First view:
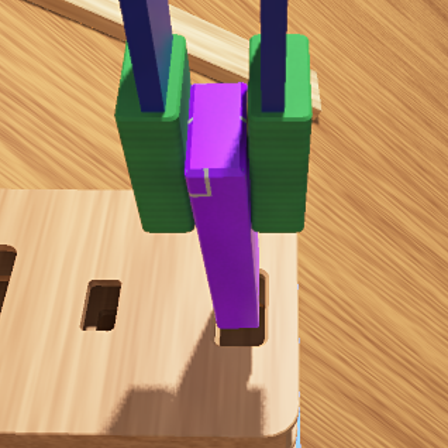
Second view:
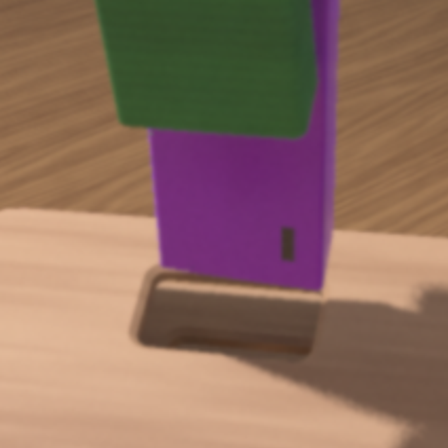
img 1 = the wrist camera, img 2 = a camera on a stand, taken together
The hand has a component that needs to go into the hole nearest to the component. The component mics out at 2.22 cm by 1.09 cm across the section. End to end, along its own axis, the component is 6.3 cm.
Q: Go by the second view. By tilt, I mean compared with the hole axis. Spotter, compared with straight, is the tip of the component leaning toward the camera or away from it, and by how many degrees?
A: Away from the camera, 3.9°

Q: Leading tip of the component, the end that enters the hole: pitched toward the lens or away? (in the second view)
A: Away

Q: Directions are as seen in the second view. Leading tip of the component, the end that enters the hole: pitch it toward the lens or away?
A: Toward the lens

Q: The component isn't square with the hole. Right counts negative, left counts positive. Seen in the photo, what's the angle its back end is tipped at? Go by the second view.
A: -6.0°

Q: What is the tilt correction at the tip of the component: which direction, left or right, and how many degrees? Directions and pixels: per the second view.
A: Right, 6.0°

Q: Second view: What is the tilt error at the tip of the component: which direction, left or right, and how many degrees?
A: Left, 6.0°

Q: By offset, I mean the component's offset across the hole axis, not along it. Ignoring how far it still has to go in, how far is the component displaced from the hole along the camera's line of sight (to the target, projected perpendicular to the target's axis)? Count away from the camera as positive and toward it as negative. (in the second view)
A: -1 mm

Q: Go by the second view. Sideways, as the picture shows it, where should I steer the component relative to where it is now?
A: Further left

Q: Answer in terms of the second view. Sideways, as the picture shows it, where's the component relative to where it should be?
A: Too far right

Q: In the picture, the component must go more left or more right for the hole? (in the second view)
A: More left
